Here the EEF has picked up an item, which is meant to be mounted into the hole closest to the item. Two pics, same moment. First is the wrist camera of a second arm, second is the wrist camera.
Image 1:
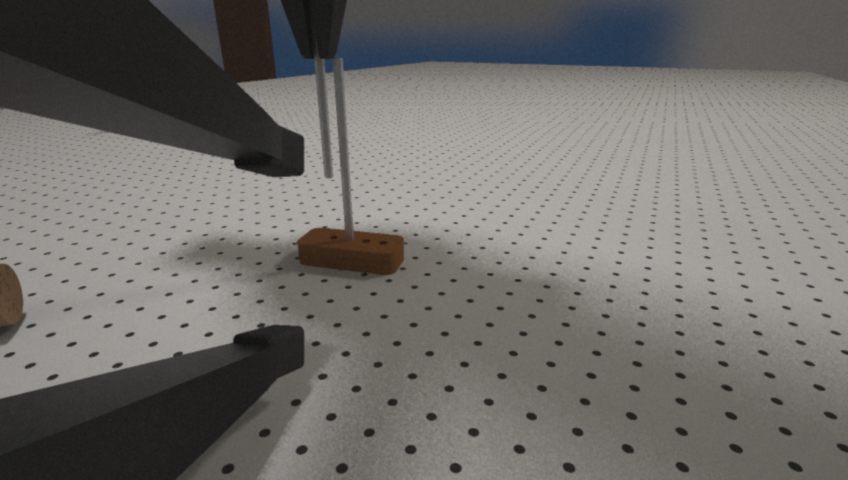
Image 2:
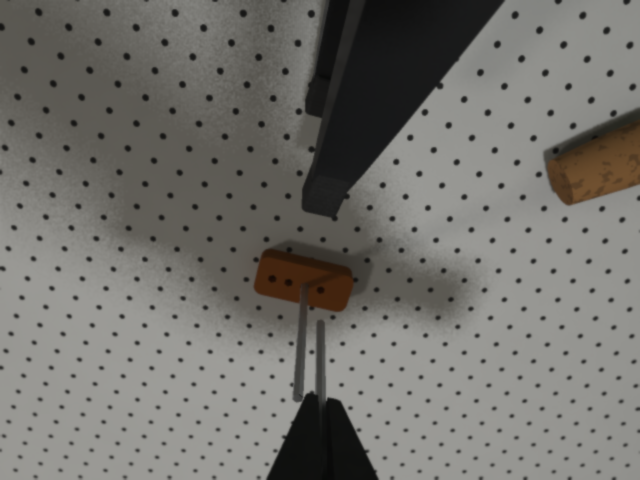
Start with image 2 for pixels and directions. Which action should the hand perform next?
It's lined up and straight, so slide it straight in.
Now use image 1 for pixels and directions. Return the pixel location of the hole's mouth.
(333, 237)
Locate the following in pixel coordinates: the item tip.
(329, 177)
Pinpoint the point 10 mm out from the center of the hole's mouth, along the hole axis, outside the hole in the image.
(331, 213)
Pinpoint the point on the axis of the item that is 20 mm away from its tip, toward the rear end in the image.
(324, 122)
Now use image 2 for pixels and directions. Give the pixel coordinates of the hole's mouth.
(320, 290)
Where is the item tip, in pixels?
(320, 322)
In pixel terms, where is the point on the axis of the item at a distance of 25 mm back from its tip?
(320, 366)
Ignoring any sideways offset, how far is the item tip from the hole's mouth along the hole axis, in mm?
24.1 mm
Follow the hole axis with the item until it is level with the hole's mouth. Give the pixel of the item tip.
(320, 290)
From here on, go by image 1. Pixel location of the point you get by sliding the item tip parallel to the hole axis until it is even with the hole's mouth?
(333, 237)
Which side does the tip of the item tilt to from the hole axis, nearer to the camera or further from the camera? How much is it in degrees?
0 deg
